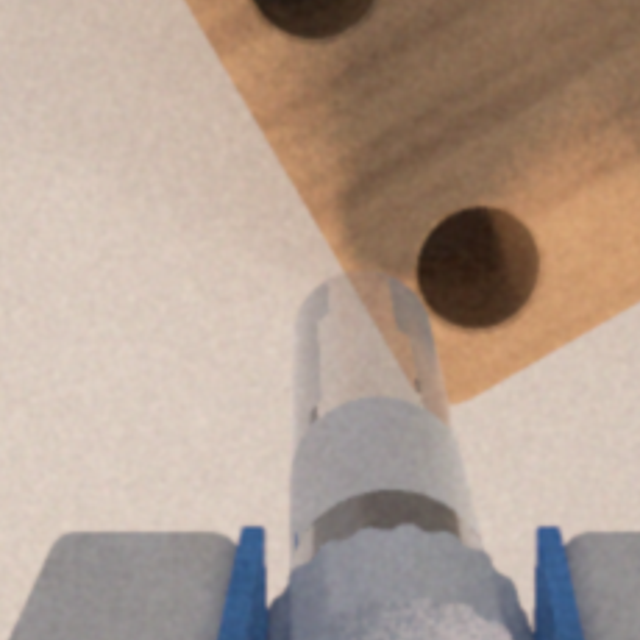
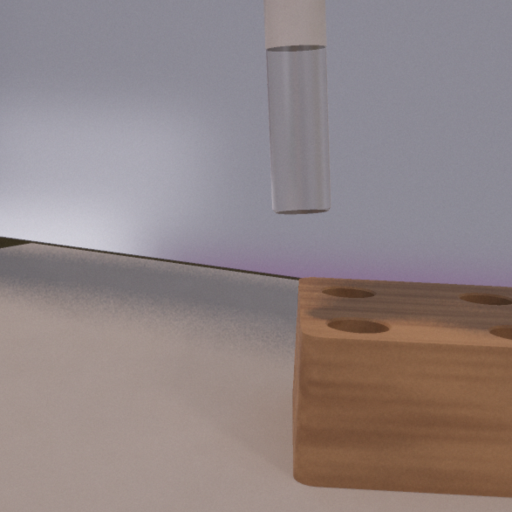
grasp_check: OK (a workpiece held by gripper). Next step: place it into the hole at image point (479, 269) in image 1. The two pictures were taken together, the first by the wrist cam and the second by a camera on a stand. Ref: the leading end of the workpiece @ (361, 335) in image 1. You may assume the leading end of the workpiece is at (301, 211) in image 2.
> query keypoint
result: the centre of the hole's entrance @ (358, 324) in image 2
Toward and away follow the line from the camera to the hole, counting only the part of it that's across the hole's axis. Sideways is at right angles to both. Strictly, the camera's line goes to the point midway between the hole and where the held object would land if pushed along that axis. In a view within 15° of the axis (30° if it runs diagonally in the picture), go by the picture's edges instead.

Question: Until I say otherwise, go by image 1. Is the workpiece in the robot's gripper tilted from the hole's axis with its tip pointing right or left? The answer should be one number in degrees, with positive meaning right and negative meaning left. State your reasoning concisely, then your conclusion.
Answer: Tip at (361, 335)
50 mm back along its center line: (382, 522)
If it were straight, that would be at (439, 511)
The difference has a component of 54.1 px left
At about 12.13 px/mm, that's 54.1 / 12.13 = 4.5 mm
Its rear end leans asin(4.5 / 50) = 5° that way, so its tip points right
Final answer: 5
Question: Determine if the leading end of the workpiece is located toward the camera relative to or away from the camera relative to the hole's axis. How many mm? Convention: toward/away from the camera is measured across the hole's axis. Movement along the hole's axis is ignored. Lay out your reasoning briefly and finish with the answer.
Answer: Image 1: tip at (361, 335), hole at (479, 269)
Image 2: tip at (301, 211), hole at (358, 324)
Let g be the gap along the axis, d the offset away from image 1's camera, and s the offset to the right in image 1
s ≈ -15.7 mm
In image 1 it looks -2.1 mm out along the axis: 0.32 g + 0.94 d + 0.11 s = -2.1
In image 2 it looks 28.1 mm out along the axis: 0.97 g - 0.23 d + 0.03 s = 28.1
Solving: g = 27.2 mm, d = -9.6 mm
Final answer: 9.6 mm toward
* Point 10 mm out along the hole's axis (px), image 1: (495, 290)
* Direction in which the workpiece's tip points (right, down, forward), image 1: [-0.06, -0.40, 0.92]
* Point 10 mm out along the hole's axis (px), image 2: (361, 286)
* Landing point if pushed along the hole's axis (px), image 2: (296, 313)
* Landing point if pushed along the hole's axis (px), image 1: (333, 272)
